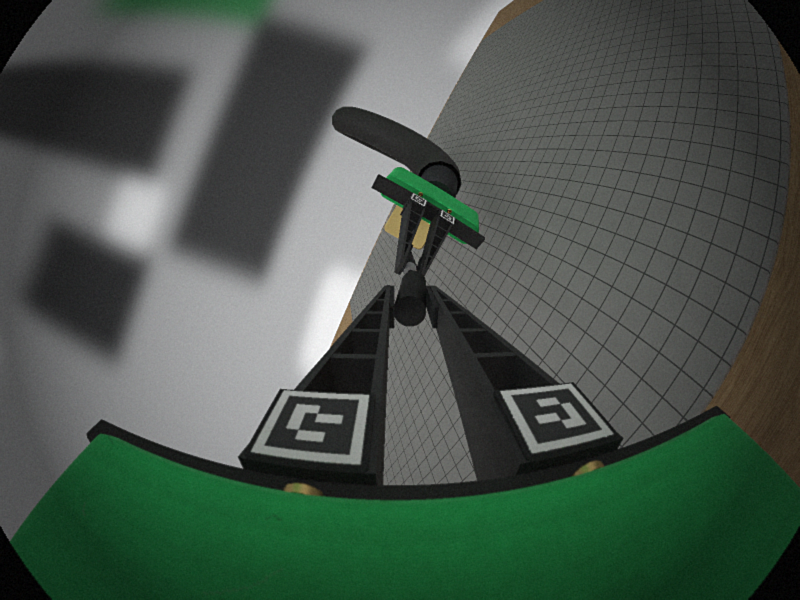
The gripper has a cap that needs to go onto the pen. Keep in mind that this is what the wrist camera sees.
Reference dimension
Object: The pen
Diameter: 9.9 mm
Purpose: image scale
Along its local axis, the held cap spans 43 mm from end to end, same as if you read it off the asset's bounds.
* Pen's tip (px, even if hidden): (411, 276)
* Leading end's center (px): (413, 282)
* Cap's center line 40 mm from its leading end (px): (410, 308)
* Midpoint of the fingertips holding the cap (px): (410, 294)
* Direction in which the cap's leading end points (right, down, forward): [0.09, -0.34, 0.94]
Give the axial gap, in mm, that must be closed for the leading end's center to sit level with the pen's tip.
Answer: Unclear when looking along the axis: probably 12 to 32 mm. A side view would help.
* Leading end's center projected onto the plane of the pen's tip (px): (411, 272)
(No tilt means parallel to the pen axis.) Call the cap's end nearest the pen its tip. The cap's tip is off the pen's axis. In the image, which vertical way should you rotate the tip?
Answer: Down
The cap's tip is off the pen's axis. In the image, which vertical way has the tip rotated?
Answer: Up
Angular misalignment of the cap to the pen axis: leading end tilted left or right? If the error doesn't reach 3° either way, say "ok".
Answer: Right
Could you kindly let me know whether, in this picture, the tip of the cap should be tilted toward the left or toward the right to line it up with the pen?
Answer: The tip should be tilted toward the left.
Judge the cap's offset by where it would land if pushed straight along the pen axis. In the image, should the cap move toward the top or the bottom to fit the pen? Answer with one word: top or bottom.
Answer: bottom
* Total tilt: 6°
